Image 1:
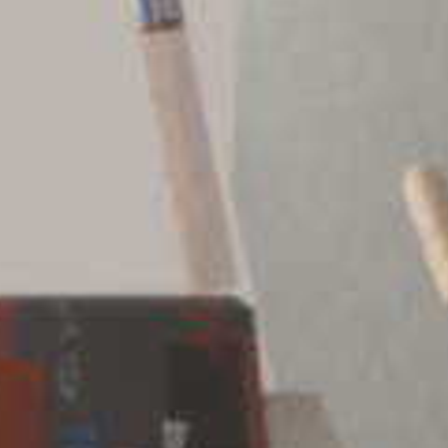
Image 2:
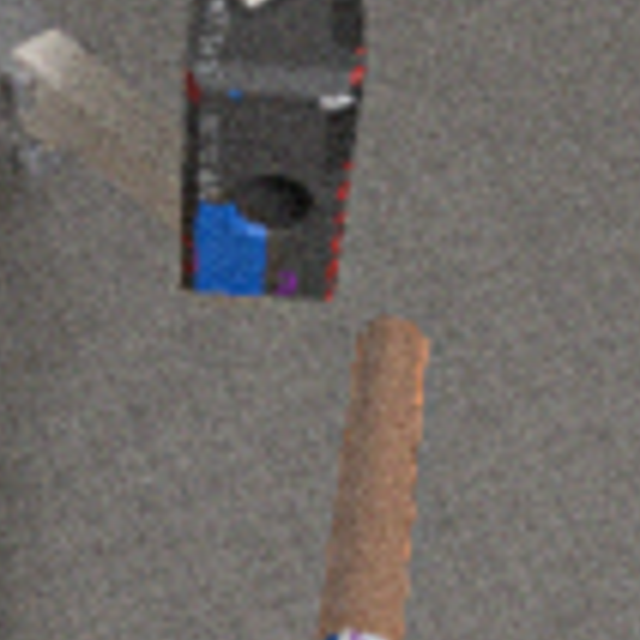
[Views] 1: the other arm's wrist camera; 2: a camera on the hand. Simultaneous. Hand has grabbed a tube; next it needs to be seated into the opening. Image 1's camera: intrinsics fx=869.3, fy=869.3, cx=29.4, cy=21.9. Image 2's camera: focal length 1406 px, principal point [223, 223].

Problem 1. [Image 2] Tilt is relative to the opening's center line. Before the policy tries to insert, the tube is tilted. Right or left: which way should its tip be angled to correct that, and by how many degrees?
Left, 6 degrees

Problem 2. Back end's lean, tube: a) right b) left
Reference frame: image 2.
b

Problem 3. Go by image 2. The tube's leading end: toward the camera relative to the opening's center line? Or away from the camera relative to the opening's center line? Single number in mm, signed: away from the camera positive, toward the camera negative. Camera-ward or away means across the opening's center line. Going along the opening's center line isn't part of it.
20.9

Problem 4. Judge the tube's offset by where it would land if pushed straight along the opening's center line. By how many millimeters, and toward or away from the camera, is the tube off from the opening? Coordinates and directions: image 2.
20.9 mm away from the camera.

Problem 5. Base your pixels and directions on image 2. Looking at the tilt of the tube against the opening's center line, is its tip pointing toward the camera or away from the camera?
away

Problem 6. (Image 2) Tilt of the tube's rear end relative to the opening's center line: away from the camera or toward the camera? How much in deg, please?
toward, 9 degrees
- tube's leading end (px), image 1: [214, 290]
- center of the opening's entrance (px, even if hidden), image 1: [115, 302]
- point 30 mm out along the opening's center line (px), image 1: [108, 122]
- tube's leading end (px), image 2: [391, 339]
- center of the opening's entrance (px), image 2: [271, 206]
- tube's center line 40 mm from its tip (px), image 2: [366, 579]
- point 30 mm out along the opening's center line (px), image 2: [260, 398]
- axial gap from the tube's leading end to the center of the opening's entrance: 4.0 mm
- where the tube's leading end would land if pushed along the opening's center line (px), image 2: [391, 316]
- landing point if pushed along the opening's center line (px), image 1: [216, 314]

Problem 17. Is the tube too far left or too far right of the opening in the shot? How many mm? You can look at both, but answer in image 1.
Right, 16.7 mm

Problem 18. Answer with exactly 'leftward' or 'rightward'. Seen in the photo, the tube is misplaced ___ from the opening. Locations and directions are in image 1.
rightward
